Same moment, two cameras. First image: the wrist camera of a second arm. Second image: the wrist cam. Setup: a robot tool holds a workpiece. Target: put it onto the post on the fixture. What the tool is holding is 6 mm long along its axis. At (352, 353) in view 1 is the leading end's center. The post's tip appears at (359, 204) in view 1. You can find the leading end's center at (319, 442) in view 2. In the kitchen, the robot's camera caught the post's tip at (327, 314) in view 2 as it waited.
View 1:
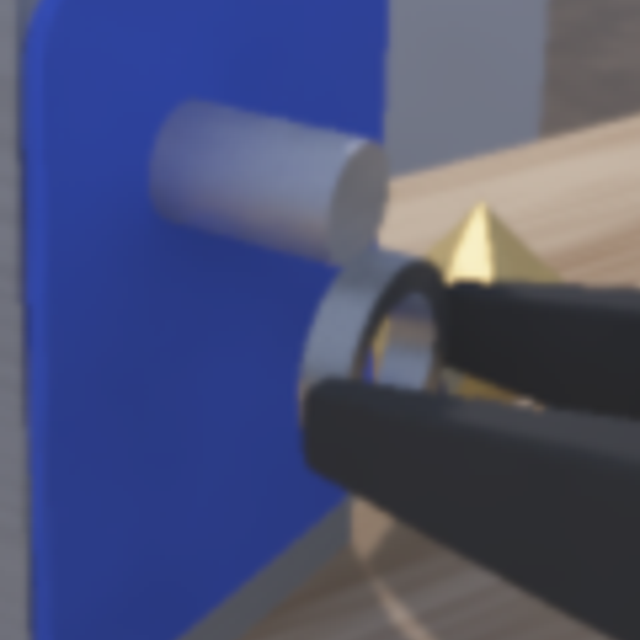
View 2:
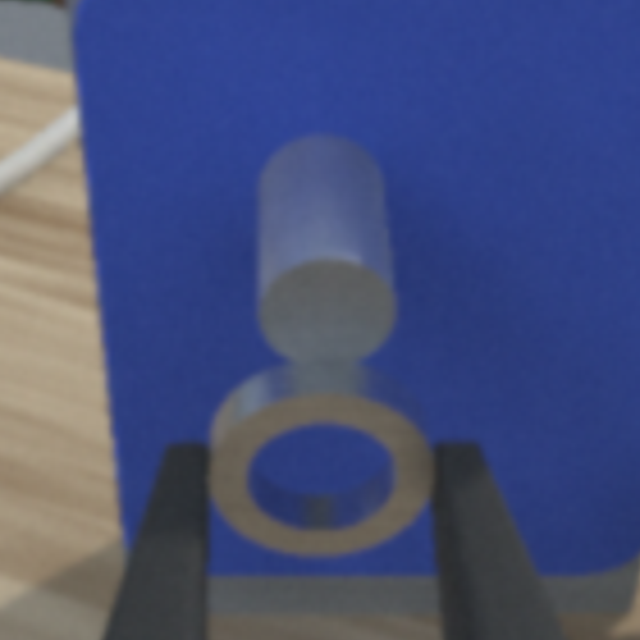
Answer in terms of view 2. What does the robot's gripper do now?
Move the workpiece 1.5 mm right and 17.7 mm to the near side. Then slide it straight on.
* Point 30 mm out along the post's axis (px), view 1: (616, 267)
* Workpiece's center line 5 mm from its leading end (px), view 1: (392, 364)
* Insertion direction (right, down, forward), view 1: [-0.83, -0.16, 0.54]
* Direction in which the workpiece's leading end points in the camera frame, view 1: [-0.83, -0.16, 0.54]
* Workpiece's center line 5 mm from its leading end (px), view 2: (321, 473)
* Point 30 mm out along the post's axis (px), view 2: (338, 524)
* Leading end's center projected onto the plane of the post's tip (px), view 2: (319, 441)
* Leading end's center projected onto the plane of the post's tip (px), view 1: (351, 352)
